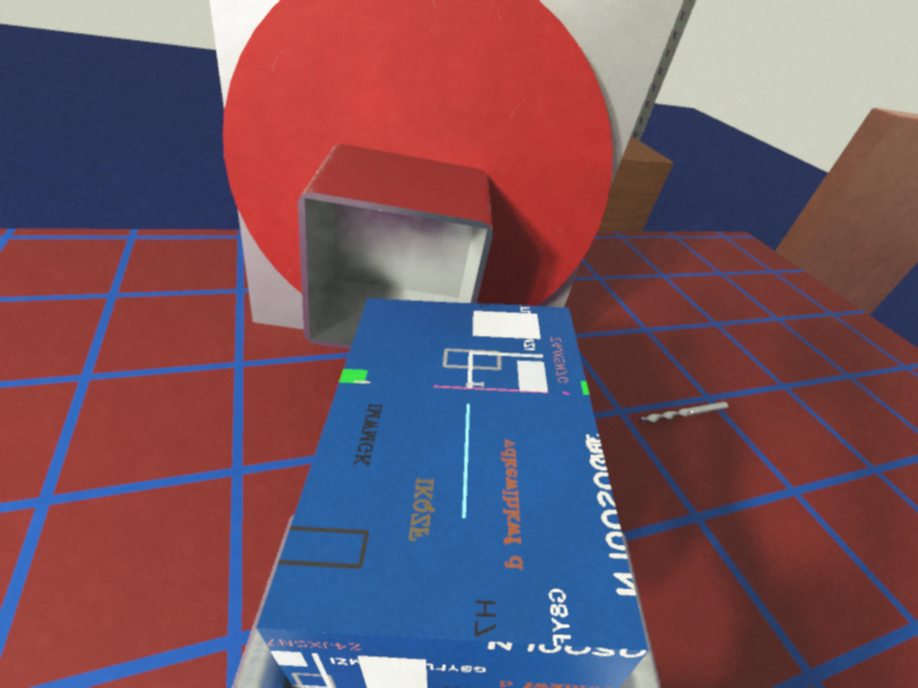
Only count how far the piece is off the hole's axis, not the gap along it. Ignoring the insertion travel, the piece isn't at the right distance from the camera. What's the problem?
It's too far from the camera.

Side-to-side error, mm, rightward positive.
26.4 mm

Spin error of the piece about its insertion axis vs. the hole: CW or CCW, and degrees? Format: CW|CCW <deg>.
CCW 8.3

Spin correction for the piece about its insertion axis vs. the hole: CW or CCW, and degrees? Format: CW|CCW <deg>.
CW 8.3

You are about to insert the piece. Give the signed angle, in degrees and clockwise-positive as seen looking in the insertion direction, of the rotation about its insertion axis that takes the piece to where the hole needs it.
+8.3°
